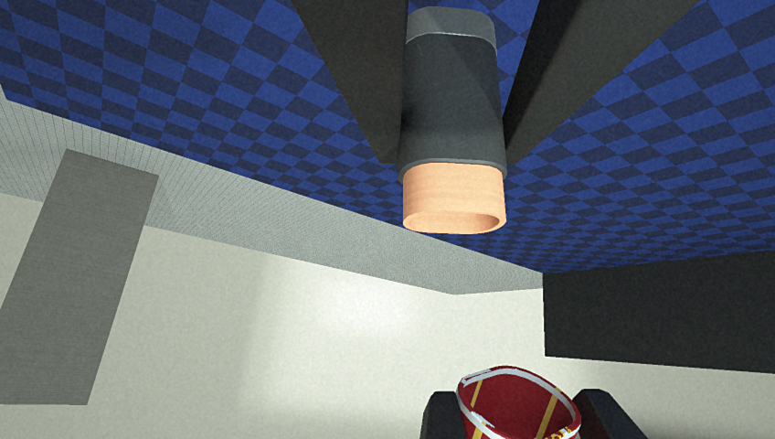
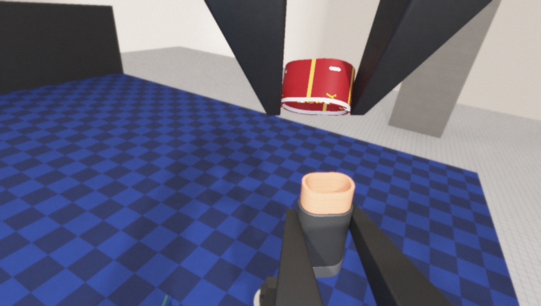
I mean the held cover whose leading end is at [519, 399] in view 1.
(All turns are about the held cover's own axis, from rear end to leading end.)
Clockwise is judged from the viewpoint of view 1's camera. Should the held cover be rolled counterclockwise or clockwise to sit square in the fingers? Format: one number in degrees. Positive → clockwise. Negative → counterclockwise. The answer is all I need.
29
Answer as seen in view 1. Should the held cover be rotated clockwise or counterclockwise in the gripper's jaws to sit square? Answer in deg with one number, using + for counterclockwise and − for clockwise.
-29
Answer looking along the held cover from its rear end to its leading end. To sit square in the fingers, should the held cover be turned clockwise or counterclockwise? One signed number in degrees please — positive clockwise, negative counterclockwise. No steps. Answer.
-29
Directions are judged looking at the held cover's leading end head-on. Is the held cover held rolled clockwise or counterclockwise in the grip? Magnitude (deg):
29° counterclockwise
